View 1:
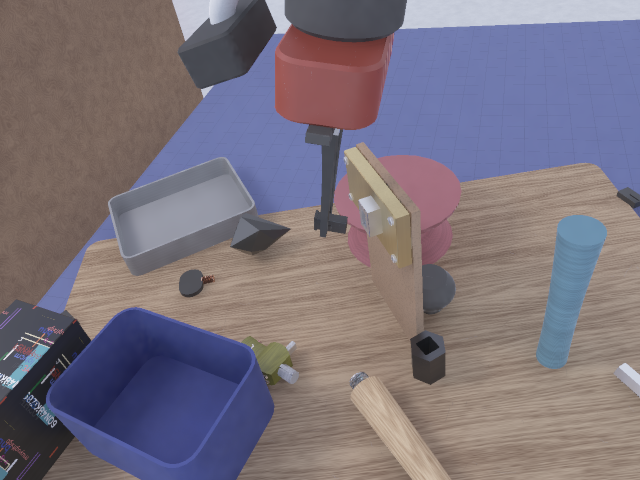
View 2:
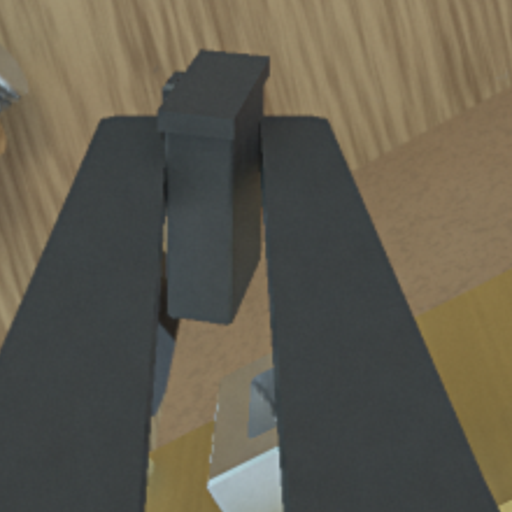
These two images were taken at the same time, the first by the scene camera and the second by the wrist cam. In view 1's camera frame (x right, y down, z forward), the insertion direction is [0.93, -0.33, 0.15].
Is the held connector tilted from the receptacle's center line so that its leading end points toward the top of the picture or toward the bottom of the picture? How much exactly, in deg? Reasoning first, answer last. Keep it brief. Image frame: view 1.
Leading end at (346, 225)
20 mm back along its center line: (318, 220)
If it were straight, that would be at (319, 235)
The difference has a component of 14.1 px toward the top of the picture
At about 1.45 px/mm, that's 14.1 / 1.45 = 9.7 mm
Its tail end leans asin(9.7 / 20) = 29° that way, so its leading end points toward the bottom of the picture
Answer: Down, 29°
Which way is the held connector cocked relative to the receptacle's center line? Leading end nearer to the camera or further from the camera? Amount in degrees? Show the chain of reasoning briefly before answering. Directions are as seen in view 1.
If it were straight, the held connector would be seen about 78° from end-on
It's seen about 93° from end-on
Its tail end leans 93 - 78 = 15° further from the camera, so its leading end points nearer to the camera
Answer: Nearer, 15°
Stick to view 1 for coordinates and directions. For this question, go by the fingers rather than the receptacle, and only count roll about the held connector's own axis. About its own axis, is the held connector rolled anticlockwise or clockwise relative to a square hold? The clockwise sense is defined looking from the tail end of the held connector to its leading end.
Clockwise
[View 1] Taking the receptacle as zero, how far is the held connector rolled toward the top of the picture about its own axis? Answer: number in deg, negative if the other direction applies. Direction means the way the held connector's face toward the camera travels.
-15
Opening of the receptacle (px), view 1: (363, 218)
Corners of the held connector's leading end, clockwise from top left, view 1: (347, 216), (347, 226), (345, 234), (346, 223)
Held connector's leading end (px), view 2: (216, 286)
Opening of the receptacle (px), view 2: (280, 392)
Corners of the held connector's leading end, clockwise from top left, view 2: (201, 249), (262, 257), (231, 328), (166, 318)
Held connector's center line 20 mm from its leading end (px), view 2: (216, 105)
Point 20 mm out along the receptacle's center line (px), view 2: (179, 229)
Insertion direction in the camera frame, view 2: [0.50, 0.84, 0.18]
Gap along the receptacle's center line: 13.0 mm
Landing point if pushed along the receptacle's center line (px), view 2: (280, 391)
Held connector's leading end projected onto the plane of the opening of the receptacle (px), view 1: (363, 219)
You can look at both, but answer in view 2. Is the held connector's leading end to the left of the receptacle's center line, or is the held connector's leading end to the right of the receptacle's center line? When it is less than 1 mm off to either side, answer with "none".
none
